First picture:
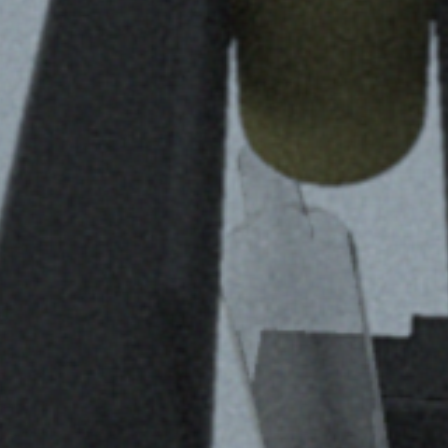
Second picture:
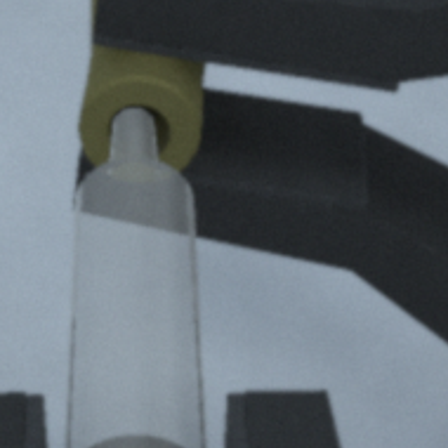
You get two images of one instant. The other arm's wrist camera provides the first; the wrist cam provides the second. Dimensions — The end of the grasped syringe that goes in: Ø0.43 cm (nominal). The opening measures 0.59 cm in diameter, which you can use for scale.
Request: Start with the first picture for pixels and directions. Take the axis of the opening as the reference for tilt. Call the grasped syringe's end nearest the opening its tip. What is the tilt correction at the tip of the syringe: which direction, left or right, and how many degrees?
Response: Right, 6°
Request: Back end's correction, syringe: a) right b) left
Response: b
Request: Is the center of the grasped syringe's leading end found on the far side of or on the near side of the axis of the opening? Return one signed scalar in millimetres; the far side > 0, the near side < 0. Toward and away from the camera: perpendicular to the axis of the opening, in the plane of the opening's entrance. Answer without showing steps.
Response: 1
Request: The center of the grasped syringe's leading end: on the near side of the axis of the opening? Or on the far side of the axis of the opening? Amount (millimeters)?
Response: far side, 1 mm
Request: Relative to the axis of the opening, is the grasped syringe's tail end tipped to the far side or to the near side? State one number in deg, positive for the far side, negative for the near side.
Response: -5
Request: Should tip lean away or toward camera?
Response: toward
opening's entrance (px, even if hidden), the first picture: (332, 107)
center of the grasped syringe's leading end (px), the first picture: (264, 158)
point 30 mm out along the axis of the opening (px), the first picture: (332, 349)
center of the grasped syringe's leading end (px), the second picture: (133, 124)
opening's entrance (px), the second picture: (138, 133)
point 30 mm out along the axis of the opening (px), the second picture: (113, 329)
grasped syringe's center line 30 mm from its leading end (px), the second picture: (135, 371)
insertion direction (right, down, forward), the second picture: [0.06, -0.60, 0.80]
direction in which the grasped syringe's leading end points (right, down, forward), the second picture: [-0.01, -0.68, 0.73]
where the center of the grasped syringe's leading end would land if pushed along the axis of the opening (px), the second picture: (138, 90)
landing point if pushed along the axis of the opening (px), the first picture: (261, 99)
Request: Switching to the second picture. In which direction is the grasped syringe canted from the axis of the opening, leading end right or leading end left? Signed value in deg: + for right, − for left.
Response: -5
